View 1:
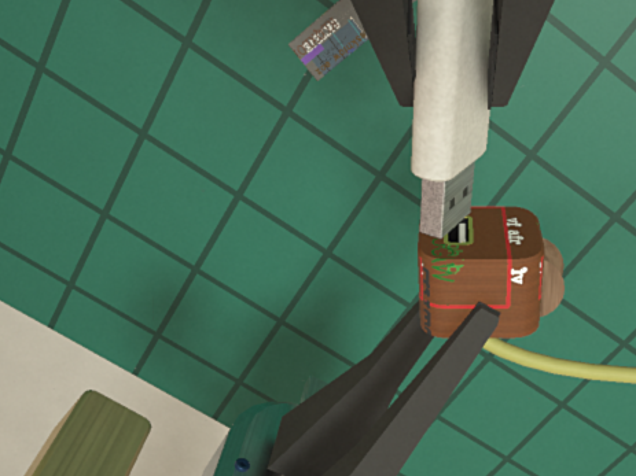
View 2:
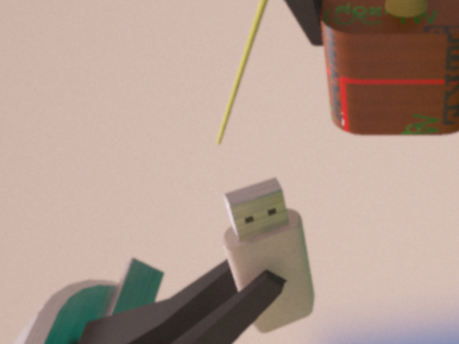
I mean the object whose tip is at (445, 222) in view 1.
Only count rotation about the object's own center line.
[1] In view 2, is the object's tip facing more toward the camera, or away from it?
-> toward

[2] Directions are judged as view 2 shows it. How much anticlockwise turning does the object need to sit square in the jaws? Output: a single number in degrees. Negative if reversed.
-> -26.8
